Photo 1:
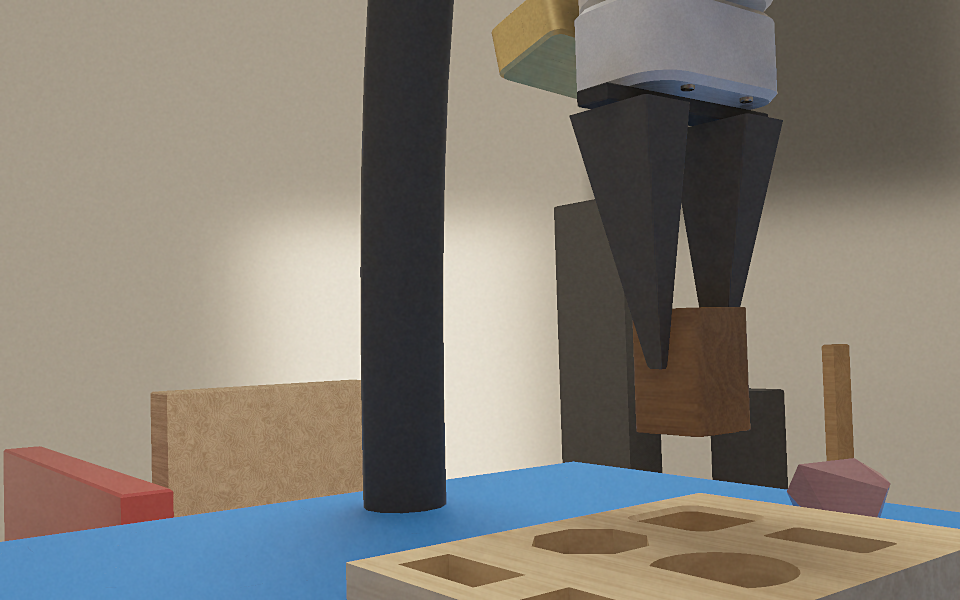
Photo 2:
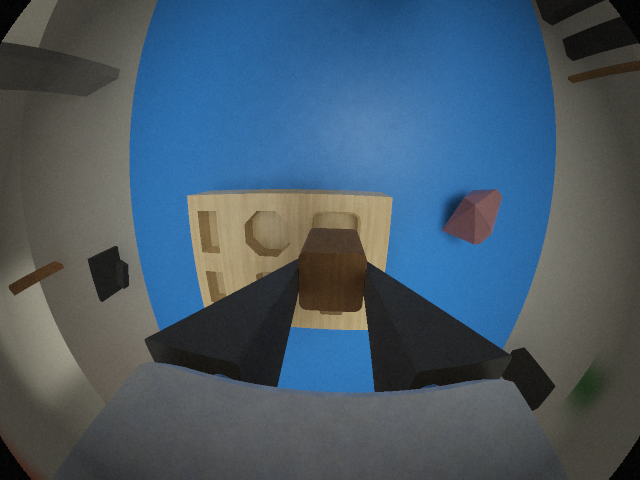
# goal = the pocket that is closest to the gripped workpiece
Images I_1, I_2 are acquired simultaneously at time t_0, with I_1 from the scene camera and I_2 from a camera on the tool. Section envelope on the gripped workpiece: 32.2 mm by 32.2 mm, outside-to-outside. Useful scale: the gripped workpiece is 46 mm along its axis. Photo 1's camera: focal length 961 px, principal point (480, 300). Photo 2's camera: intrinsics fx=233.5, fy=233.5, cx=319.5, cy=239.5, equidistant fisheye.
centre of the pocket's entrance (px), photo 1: (695, 517)
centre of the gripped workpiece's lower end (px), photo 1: (692, 430)
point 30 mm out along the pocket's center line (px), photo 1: (692, 437)
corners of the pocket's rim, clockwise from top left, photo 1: (626, 518), (688, 505), (765, 516), (703, 531)
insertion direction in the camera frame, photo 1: [0.03, 1.00, -0.03]
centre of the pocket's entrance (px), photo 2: (334, 236)
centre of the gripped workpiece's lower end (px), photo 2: (332, 251)
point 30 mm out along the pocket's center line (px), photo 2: (334, 248)
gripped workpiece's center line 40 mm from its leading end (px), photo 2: (331, 278)
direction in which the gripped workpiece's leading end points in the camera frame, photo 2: [0.07, -0.29, 0.95]
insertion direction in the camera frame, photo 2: [0.07, -0.29, 0.96]
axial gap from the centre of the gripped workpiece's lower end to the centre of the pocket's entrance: 32.8 mm
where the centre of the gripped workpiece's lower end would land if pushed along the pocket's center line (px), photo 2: (333, 238)
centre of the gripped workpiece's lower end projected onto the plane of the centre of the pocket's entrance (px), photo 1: (696, 518)

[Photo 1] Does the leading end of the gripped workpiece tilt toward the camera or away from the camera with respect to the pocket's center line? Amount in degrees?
away, 0.1°

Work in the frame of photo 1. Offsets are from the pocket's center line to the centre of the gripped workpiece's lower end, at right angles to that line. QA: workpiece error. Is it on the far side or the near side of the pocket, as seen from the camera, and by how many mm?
Near side, 1.4 mm
